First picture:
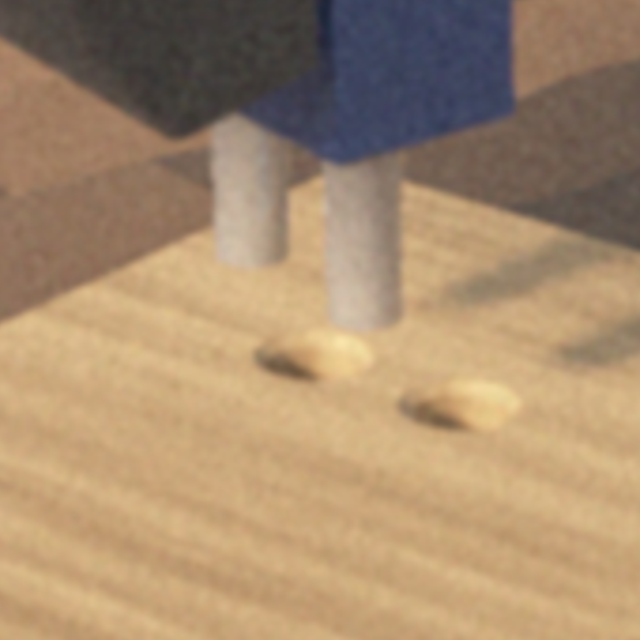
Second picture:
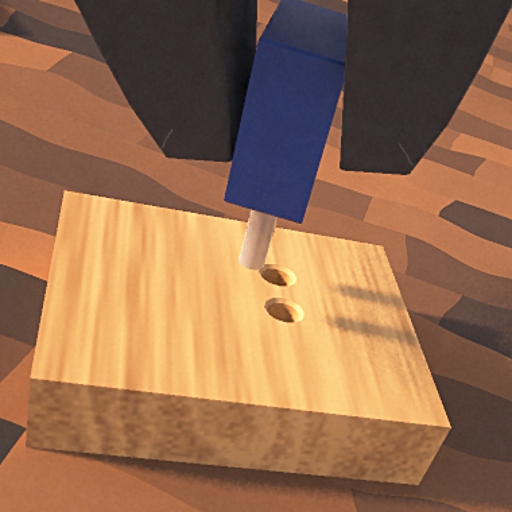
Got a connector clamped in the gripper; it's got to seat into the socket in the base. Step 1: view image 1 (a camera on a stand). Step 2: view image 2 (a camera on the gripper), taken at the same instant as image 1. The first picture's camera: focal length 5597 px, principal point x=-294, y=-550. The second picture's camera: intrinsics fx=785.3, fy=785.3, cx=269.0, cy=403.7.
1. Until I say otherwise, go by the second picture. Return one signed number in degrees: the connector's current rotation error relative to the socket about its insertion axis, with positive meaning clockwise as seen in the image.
15
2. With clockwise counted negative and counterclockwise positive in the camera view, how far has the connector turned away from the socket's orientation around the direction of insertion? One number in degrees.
-15°
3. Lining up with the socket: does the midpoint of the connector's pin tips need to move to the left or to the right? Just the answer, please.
right
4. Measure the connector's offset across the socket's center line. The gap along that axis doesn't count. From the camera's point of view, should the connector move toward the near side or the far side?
Toward the far side.
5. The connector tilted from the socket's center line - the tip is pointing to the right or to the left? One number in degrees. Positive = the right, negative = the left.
1
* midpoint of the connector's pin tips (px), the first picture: x=308, y=284
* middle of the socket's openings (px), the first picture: x=385, y=380
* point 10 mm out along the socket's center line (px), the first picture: x=382, y=163
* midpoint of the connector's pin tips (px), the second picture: x=256, y=246
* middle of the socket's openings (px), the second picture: x=280, y=291
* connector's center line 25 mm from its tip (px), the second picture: x=308, y=44
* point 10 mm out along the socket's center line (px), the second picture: x=301, y=226
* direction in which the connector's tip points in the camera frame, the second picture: [-0.23, 0.72, 0.65]
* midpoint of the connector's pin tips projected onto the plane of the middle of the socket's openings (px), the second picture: x=245, y=285
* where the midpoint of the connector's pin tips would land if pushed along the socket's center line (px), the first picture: x=311, y=414
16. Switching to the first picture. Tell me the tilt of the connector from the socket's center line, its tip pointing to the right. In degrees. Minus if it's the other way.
1
